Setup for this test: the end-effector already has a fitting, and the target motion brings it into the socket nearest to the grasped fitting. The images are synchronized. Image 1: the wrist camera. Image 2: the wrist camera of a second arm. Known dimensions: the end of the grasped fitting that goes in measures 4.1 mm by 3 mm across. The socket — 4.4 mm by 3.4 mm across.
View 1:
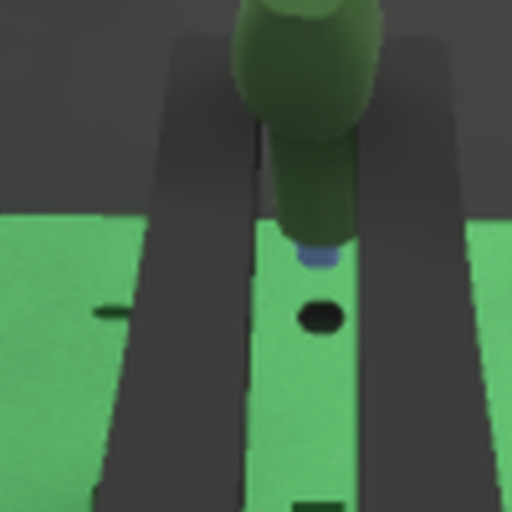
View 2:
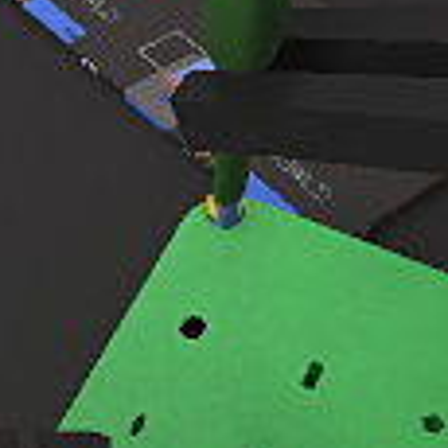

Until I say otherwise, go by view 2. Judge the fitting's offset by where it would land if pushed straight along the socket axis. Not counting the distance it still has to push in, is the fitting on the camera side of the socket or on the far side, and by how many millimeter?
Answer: On the camera side, 1.0 mm.

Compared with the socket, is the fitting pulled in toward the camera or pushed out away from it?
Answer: Pulled in

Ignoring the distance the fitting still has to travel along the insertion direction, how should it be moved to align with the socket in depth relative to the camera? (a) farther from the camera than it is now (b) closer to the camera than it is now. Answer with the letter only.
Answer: a

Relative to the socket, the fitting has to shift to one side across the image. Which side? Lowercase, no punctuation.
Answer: left

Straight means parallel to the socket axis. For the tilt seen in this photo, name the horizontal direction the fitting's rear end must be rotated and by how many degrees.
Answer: Right, 3°

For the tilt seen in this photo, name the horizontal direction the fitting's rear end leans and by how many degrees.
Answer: Left, 3°

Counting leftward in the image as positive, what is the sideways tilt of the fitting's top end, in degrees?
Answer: 3°
